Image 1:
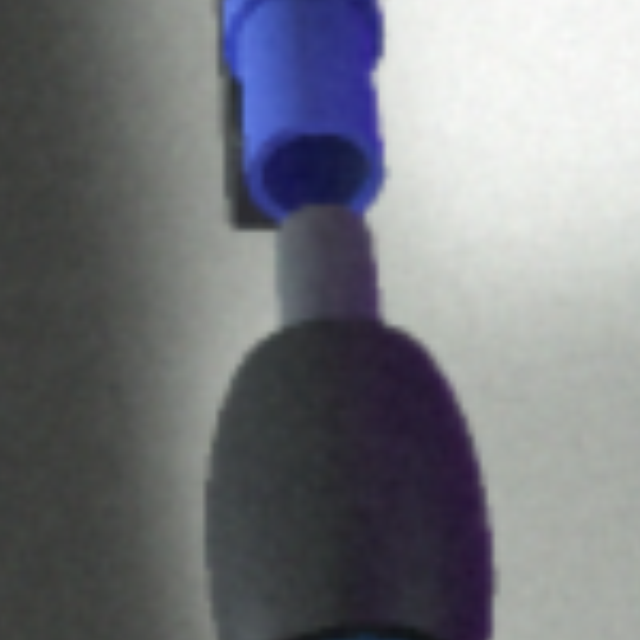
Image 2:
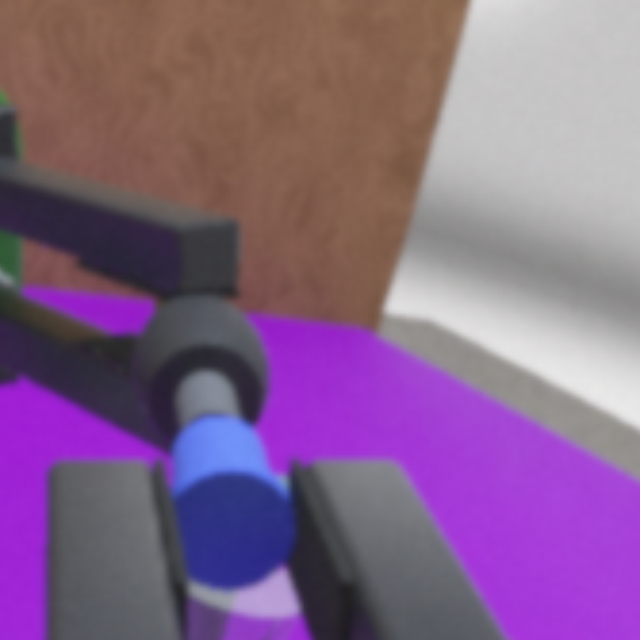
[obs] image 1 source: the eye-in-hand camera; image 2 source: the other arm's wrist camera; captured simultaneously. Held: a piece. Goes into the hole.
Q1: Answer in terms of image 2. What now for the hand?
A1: It's lined up and straight, so slide it straight in.
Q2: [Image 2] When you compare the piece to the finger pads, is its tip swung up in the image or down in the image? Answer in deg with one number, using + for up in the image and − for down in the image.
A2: 0.1
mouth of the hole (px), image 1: [316, 176]
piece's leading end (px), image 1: [323, 240]
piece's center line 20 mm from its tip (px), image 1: [337, 405]
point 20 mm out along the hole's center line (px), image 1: [329, 331]
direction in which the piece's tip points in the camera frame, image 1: [0.02, -0.79, 0.62]
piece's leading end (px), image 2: [213, 439]
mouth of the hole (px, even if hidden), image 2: [218, 461]
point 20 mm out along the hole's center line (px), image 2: [210, 414]
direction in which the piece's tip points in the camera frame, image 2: [-0.04, 0.37, -0.93]
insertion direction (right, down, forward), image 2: [-0.05, 0.37, -0.93]
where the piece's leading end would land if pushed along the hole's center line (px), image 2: [216, 461]
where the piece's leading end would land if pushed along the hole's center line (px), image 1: [317, 174]
